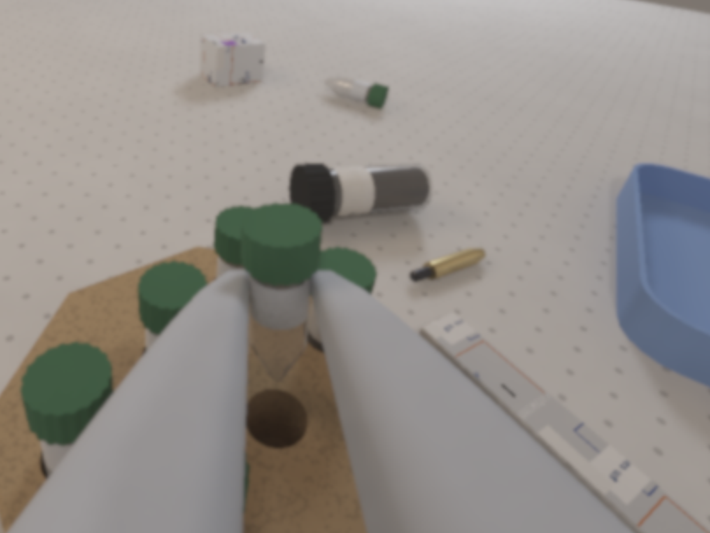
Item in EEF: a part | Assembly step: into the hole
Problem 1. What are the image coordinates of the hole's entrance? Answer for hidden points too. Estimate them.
(275, 417)
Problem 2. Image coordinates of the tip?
(277, 375)
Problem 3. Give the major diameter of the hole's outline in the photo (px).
66 px
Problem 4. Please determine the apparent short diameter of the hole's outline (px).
58 px
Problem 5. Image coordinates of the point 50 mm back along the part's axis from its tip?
(281, 237)
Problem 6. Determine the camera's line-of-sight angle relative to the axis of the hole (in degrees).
34.4°
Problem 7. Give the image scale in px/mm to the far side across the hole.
3.1
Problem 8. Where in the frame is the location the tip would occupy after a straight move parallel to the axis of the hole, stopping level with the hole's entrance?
(274, 391)
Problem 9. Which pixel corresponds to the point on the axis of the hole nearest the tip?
(278, 401)
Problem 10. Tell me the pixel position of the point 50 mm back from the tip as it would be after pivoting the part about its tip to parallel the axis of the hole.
(300, 244)
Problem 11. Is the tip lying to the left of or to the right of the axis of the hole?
Left
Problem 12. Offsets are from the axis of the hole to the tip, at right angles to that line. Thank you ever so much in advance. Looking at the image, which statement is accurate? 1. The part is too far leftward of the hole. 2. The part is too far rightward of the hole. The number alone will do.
1
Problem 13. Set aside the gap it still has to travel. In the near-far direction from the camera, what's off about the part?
It's too far from the camera.
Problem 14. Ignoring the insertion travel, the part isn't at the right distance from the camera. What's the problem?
It's too far from the camera.
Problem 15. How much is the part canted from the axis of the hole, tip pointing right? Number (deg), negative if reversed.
5.9
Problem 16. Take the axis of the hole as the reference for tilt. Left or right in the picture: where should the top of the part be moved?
Right
